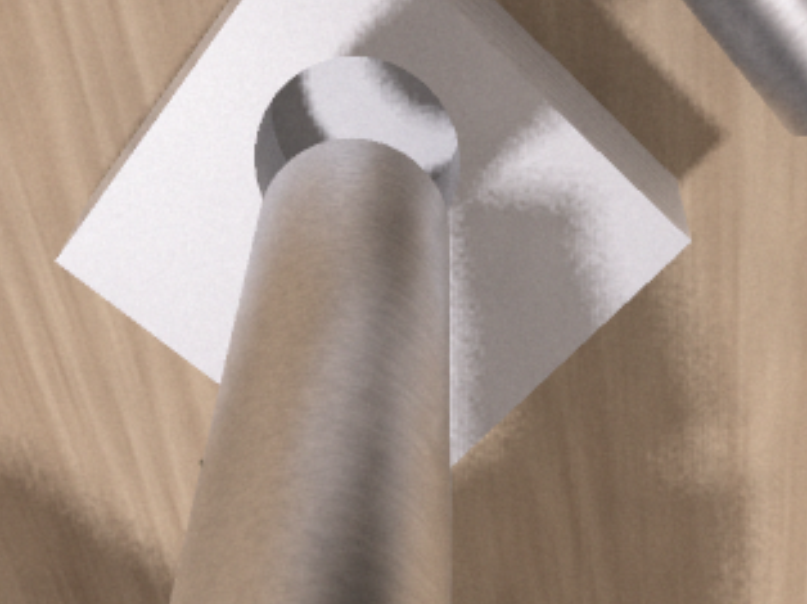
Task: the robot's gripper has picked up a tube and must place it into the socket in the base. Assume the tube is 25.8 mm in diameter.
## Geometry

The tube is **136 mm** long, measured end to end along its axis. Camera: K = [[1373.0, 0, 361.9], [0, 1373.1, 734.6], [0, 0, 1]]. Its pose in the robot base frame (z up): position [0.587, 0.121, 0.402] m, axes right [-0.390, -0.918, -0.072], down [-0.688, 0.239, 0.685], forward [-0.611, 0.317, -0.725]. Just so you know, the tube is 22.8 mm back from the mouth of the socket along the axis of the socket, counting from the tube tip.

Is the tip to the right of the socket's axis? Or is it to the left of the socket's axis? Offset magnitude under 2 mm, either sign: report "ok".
ok
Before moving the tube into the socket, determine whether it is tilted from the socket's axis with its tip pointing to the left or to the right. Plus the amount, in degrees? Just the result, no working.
left, 2°
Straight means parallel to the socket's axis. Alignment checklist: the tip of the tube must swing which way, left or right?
right
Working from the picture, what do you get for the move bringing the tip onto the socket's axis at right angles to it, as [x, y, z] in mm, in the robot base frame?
[1.0, 0.9, 0.0]
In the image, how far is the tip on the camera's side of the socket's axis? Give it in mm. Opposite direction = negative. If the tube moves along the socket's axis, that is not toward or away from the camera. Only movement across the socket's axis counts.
-0.4
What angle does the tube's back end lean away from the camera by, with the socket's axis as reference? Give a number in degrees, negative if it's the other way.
1
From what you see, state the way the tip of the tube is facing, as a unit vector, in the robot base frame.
[0.03, 0.02, -1.00]
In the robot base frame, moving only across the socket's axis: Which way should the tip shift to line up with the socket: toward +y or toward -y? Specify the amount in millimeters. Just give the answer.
+y, 0.9 mm
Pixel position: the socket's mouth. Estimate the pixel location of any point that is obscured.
(356,166)
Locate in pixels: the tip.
(353,235)
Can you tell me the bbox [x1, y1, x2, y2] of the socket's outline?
[254, 56, 459, 264]
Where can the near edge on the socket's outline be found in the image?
(376,58)
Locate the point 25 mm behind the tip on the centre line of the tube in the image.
(343,326)
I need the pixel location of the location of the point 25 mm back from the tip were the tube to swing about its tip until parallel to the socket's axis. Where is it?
(337,322)
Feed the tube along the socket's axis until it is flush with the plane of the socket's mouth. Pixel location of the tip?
(365,170)
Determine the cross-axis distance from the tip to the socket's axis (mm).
1.4 mm
